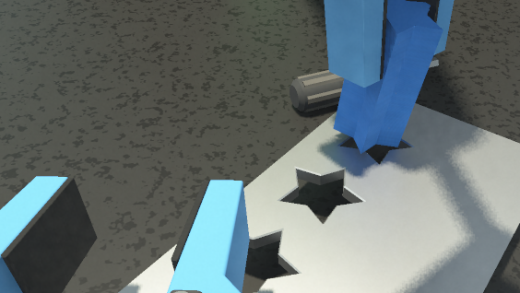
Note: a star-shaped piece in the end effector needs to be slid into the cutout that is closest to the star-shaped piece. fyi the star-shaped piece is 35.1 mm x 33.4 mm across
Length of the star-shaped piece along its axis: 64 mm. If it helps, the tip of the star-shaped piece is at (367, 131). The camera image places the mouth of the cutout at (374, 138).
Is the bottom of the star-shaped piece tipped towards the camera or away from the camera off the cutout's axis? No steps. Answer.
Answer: away

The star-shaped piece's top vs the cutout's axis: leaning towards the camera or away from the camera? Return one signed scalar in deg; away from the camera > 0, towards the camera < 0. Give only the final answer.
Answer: -4

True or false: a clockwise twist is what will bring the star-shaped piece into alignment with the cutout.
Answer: False

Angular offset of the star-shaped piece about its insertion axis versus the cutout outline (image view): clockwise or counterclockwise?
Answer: clockwise

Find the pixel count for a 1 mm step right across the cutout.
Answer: 1.9

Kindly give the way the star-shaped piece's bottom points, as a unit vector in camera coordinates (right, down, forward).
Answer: [-0.15, 0.57, 0.80]

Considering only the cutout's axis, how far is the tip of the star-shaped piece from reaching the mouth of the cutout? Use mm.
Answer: 2.7 mm

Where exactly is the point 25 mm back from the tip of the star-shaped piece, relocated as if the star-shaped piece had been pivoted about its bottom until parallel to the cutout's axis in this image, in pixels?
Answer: (373, 88)

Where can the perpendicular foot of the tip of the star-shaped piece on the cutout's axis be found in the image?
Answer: (375, 134)

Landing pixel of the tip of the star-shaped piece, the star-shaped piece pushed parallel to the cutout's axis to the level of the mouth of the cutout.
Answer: (366, 135)
